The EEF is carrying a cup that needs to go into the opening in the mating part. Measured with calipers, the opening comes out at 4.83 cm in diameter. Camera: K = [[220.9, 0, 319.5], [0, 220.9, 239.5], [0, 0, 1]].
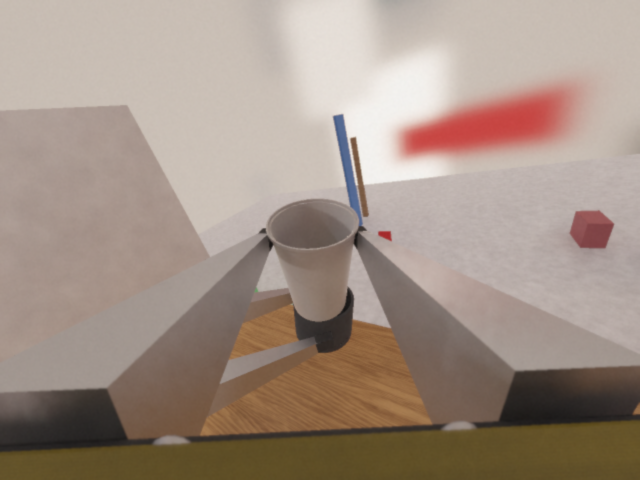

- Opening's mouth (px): (323, 296)
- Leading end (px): (319, 298)
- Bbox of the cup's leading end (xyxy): [293, 278, 345, 321]
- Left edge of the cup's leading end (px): (293, 299)
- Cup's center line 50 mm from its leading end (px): (315, 253)
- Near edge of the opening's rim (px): (323, 318)
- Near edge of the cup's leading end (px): (319, 321)
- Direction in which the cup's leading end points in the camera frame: [0.06, 0.79, 0.61]
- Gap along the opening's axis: 3.8 mm
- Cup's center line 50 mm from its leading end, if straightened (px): (318, 246)
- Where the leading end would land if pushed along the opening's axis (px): (319, 301)
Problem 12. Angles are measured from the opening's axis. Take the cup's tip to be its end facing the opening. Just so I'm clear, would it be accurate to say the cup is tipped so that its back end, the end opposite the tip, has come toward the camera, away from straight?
Yes
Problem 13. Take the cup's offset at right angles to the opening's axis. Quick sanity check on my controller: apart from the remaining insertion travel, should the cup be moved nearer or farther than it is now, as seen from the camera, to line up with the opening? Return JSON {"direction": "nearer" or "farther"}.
{"direction": "farther"}
